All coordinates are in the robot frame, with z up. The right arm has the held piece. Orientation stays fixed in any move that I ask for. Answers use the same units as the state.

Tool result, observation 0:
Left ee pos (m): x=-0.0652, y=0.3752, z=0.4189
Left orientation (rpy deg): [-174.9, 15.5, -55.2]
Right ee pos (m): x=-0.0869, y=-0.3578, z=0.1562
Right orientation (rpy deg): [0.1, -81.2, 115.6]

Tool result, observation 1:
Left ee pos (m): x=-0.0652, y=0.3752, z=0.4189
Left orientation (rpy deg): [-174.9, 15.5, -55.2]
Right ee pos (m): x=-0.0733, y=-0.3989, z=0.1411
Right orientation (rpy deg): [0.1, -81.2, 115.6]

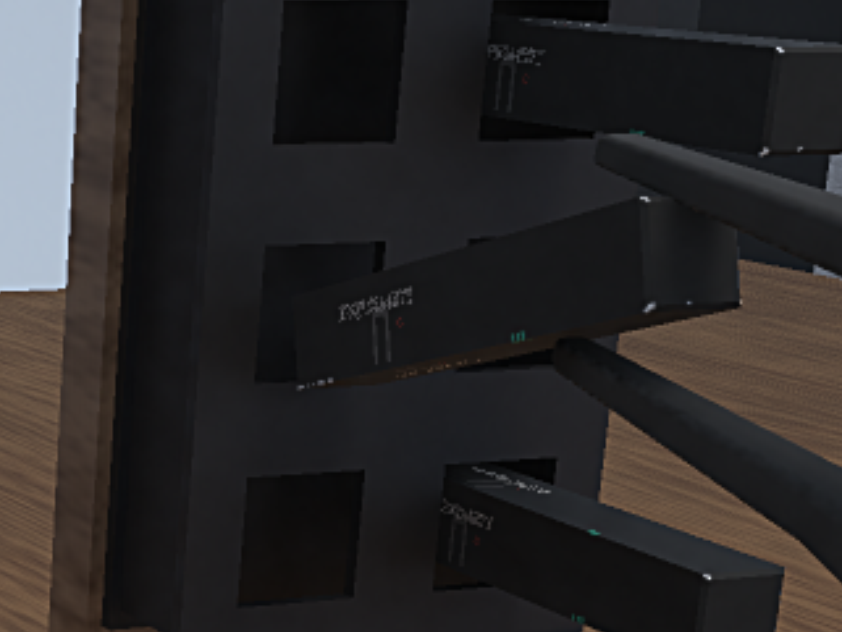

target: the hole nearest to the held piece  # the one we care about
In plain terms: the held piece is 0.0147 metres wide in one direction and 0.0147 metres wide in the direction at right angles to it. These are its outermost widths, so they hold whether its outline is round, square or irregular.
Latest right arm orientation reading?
[0.1, -81.2, 115.6]

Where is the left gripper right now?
x=-0.0652, y=0.3752, z=0.4189
